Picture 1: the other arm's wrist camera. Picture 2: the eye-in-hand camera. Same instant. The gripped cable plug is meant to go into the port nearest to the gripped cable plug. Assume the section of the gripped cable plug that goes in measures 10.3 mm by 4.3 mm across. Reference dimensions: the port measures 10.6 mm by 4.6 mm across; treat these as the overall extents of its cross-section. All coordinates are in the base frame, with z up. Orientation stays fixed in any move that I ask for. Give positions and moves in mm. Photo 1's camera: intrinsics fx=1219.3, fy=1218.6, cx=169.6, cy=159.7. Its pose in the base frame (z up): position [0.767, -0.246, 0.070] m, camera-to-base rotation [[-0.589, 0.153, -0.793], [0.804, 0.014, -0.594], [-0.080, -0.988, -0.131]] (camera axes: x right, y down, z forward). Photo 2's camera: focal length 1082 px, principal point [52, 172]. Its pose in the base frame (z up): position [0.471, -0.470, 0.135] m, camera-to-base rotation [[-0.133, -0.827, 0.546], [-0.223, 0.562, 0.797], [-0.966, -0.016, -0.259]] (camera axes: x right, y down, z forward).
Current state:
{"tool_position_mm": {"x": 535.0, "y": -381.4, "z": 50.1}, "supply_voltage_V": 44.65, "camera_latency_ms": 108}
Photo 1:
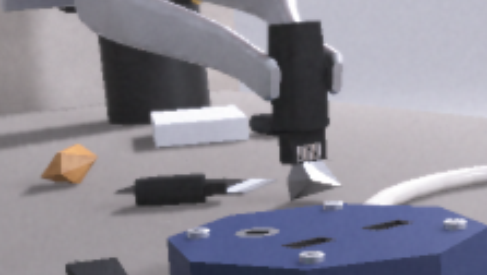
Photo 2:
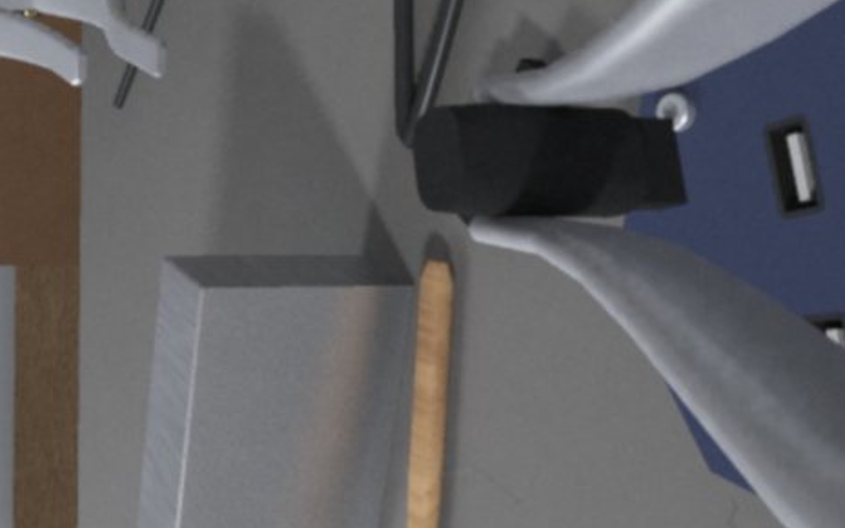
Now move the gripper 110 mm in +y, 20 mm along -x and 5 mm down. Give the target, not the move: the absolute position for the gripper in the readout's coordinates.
{"x": 515.0, "y": -271.4, "z": 45.1}
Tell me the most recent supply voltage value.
44.65 V
